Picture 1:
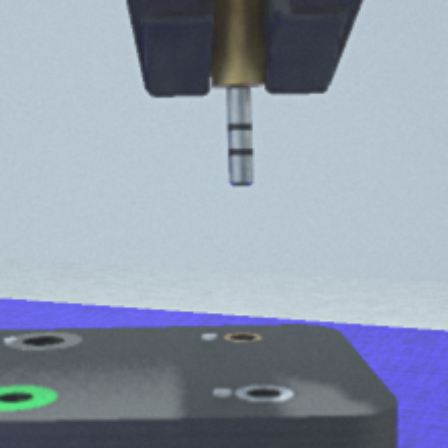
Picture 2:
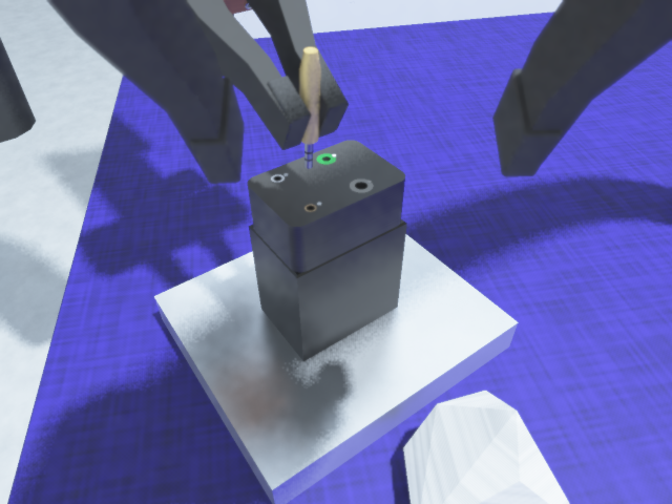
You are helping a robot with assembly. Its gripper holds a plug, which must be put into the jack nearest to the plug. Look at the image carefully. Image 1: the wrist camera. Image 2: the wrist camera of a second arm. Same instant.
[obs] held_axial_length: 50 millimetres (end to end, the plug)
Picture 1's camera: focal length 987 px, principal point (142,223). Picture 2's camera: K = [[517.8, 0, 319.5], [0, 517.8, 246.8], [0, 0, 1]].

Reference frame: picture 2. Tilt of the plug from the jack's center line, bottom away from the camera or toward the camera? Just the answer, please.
Away
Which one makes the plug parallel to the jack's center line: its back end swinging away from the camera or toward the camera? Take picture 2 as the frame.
Away
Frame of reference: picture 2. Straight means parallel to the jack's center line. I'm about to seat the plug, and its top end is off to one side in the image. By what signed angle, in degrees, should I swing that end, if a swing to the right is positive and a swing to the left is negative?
-3°
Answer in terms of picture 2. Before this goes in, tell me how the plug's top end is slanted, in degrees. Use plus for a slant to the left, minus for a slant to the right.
-3°
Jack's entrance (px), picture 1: (242,337)
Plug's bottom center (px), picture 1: (241,186)
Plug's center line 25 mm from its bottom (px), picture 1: (236,7)
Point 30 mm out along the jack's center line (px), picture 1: (240,126)
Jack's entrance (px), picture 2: (310,208)
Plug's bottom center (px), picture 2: (308,167)
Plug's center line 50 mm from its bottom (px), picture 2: (310,51)
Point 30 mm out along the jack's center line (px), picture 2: (307,149)
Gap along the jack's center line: 21.7 mm
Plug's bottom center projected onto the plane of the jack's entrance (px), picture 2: (310,208)
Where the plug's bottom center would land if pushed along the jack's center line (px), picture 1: (243,337)
